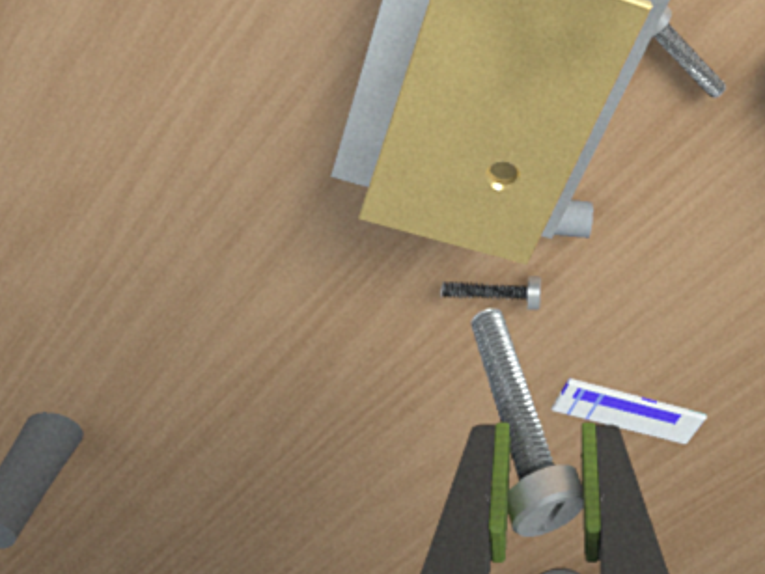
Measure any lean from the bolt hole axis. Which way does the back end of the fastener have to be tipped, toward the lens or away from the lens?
Toward the lens
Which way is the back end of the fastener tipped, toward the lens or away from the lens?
Away from the lens
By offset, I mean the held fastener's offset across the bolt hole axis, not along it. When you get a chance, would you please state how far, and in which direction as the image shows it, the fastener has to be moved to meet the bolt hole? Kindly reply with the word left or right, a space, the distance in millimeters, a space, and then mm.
right 0.7 mm
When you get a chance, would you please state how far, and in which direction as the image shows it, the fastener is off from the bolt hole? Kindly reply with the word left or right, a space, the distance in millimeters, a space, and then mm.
left 0.7 mm
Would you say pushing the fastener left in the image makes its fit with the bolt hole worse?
Yes
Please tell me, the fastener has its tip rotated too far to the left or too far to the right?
Too far to the left.
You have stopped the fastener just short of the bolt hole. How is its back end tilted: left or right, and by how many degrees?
Right, 20°
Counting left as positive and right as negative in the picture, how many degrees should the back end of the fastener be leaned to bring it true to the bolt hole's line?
20°
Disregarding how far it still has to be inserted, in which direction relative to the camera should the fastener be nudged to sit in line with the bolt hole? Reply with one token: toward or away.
toward
